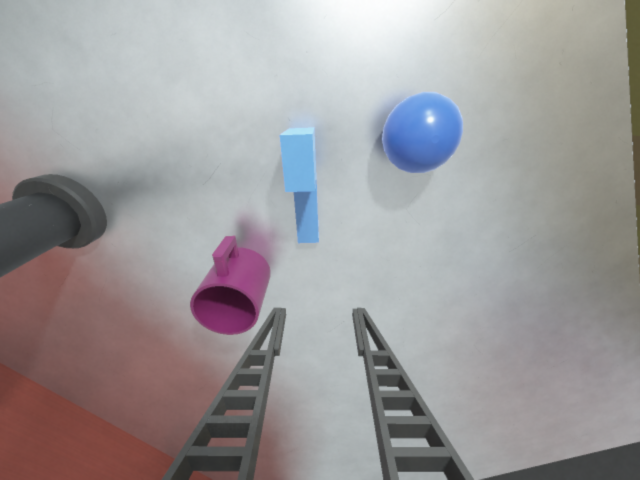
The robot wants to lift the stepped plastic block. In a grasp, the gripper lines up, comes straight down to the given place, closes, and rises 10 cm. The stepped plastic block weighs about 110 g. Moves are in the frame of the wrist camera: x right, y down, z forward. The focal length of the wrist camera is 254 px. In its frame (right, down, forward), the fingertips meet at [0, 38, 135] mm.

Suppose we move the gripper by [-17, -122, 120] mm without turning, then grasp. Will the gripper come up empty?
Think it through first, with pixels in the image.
Open fingertips: [285, 155] and [320, 156]
Their height above the table: 32 mm
Way in: clear.
The fingers overlap it by 43 mm from their tips.
Width at the pads: 26 mm
Once gripped, the pads press on it head-on.
Weight: about 110 g
Center of mass: [302, 171], 16 mm horizontally from the middle of where it's gripped
The pads can hold that.
Answer: No
